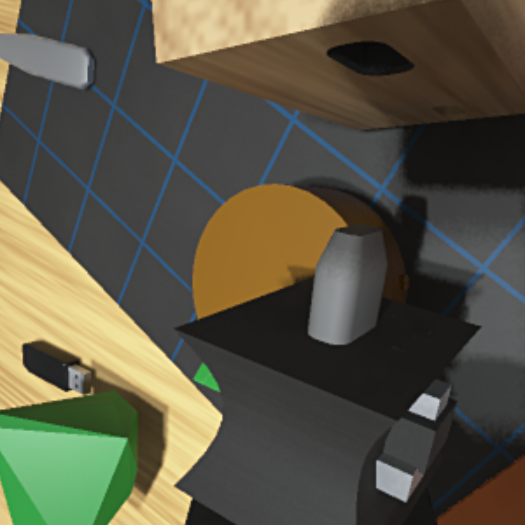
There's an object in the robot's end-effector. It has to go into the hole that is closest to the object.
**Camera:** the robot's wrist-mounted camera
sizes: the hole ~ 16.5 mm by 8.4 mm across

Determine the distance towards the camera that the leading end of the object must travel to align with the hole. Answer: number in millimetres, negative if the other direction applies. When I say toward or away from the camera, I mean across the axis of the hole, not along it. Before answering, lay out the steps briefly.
Tip at (359, 229), hole at (372, 60)
Gap along the axis ≈ 25.8 mm
Pushed straight in, it lands at (362, 55)
Its miss has a component of 6.0 px nearer to the camera
Scale that way ≈ 2.01 px/mm
Offset = 6.0 / 2.01 = 3.0 mm
Answer: -3.0
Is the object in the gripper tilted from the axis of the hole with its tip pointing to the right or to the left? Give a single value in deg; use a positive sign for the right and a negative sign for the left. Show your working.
Tip at (359, 229)
50 mm back along its center line: (320, 470)
If it were straight, that would be at (354, 498)
The difference has a component of 35.7 px to the left
At about 5.02 px/mm, that's 35.7 / 5.02 = 7.1 mm
Its rear end leans asin(7.1 / 50) = 8° that way, so its tip points to the right
Answer: 8
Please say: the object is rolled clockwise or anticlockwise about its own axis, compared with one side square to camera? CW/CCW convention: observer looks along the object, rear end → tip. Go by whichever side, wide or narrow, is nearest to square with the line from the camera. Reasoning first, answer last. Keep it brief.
Across its tip, its midline runs from (345, 226) to (373, 233)
Square to the camera, that would run from (343, 227) to (374, 232)
So it's rolled about 25° anticlockwise
Answer: anticlockwise
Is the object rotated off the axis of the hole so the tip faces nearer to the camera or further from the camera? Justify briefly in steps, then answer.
If it were straight, the object would be seen about 92° from end-on
It's seen about 101° from end-on
Its rear end leans 101 - 92 = 9° further from the camera, so its tip points nearer to the camera
Answer: nearer
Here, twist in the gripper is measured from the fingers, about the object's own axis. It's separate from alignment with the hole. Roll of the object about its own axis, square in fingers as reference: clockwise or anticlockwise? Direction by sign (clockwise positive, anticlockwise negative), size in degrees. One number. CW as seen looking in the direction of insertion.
-32
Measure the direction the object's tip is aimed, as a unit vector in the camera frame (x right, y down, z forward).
[0.12, -0.90, -0.42]
